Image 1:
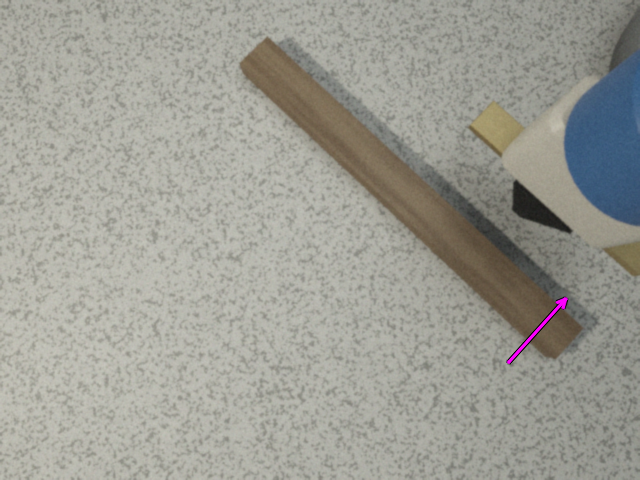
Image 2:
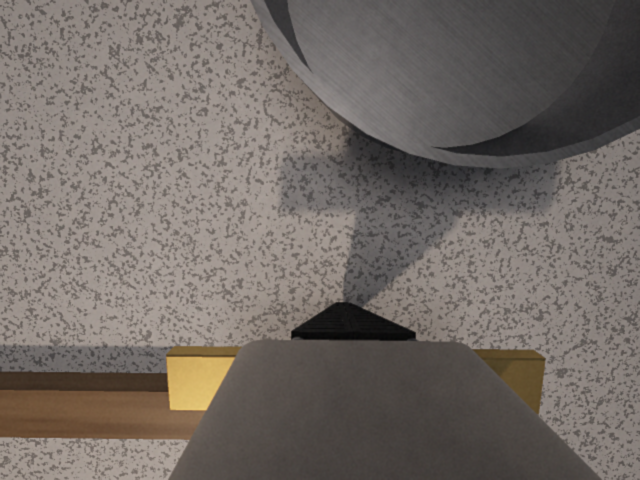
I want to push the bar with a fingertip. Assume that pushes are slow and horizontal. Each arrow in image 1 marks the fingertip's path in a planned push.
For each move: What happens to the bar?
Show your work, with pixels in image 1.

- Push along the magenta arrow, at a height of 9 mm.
Center of mass: [403, 193]
Path: [508, 362] to [565, 299]
Looking along the push, its line passes 112 mm right of the center of mass.
Pushing on the right turns it counterclockwise.
Answer: It slides, and turns counterclockwise by about 15° (seen from above).
